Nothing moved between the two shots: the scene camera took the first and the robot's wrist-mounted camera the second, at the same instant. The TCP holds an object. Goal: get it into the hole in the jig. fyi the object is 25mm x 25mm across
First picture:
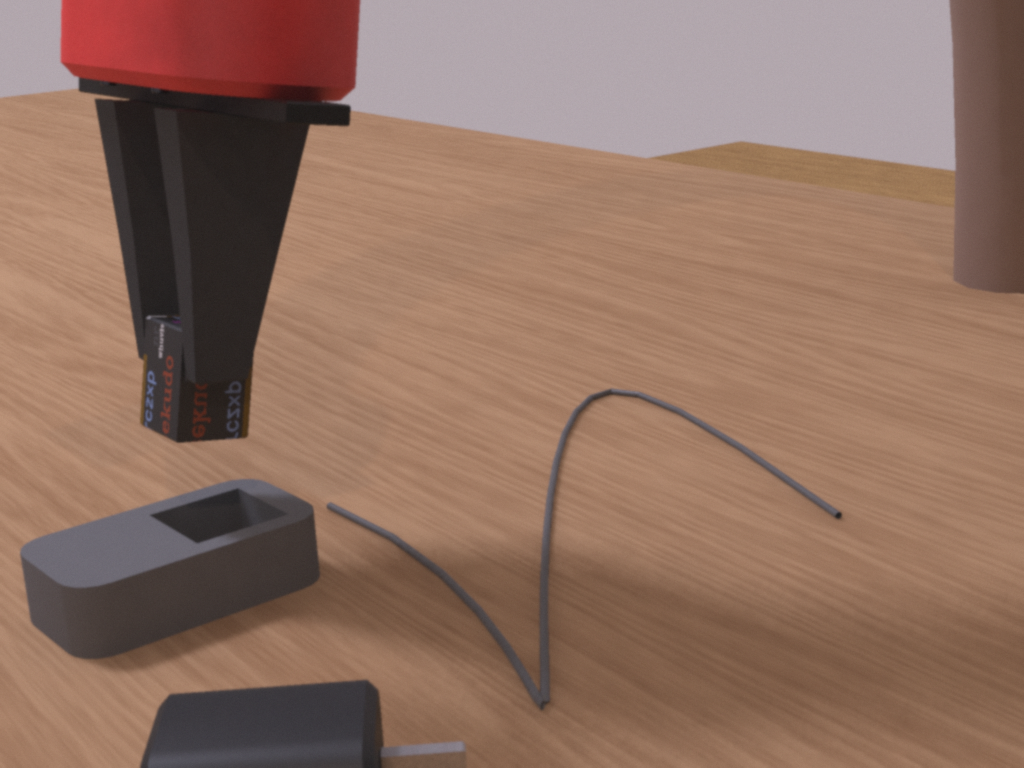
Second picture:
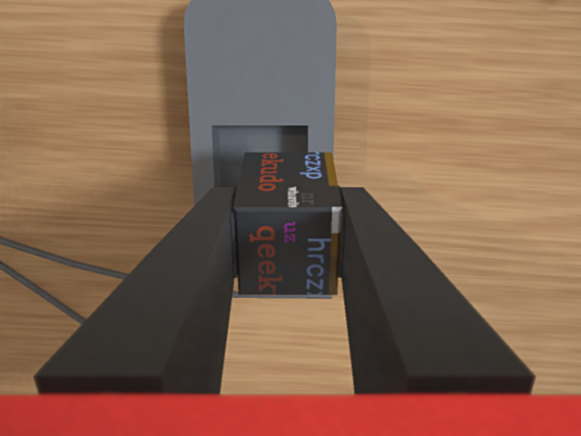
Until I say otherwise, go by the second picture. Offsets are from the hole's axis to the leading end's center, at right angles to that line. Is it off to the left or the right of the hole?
right
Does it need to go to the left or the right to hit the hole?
left
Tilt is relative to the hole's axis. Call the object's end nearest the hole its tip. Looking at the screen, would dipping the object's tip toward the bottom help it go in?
Yes
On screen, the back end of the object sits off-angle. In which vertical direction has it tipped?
Down
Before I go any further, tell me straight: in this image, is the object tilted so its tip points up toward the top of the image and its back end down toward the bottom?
Yes
